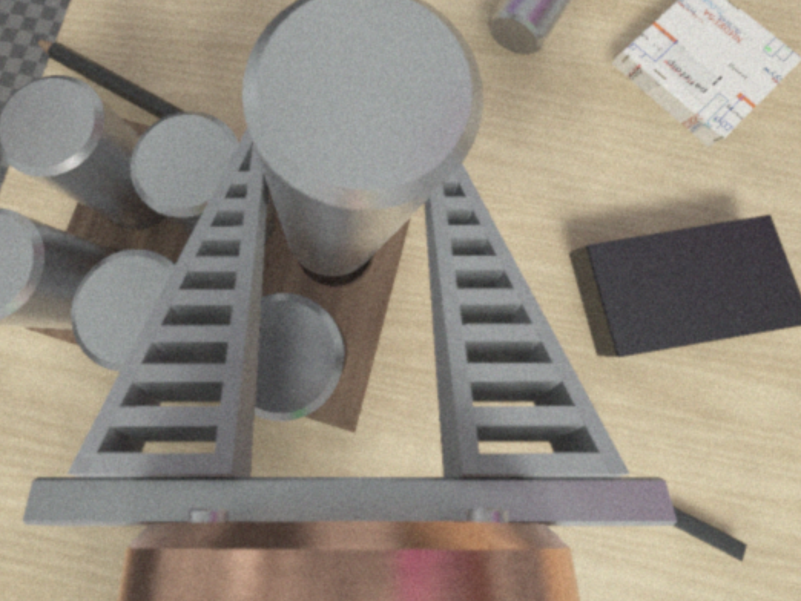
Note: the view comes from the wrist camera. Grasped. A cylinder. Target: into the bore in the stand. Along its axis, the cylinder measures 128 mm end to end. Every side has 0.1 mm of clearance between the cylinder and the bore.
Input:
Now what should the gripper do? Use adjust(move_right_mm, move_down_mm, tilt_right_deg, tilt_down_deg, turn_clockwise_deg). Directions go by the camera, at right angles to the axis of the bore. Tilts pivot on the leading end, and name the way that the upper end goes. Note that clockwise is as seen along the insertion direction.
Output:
adjust(0.0, -0.1, -3, -3, 0)
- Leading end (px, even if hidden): [332, 230]
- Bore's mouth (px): [334, 246]
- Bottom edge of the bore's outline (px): [333, 286]
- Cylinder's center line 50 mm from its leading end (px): [338, 202]
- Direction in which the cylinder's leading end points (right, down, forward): [-0.04, 0.24, 0.97]
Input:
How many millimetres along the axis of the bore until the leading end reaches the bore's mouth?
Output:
Unclear from nearly end-on: about 17 to 41 mm. A side view would help.
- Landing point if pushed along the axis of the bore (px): [334, 246]
